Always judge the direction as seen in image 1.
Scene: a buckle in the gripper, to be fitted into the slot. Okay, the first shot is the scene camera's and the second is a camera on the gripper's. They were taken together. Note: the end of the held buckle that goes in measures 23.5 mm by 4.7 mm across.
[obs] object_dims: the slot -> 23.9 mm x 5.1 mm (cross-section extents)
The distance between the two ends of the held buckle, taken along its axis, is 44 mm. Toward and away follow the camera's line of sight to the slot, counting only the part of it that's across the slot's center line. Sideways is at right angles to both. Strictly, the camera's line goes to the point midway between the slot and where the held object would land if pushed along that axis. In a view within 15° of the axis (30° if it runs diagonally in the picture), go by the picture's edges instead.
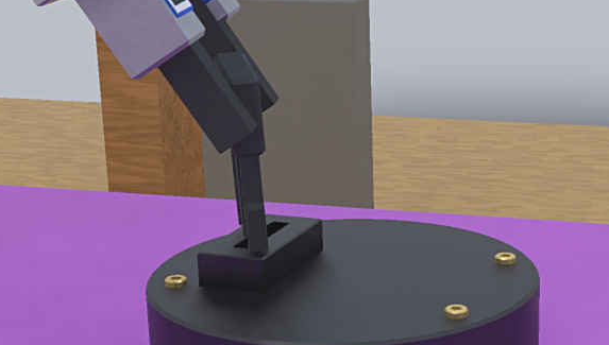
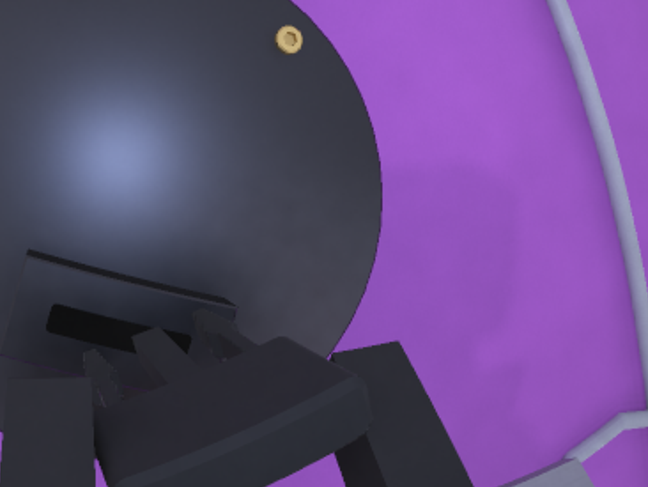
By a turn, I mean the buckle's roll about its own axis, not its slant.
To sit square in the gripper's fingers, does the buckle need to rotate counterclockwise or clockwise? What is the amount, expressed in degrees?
clockwise, 16°
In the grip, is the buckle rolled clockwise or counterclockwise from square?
counterclockwise
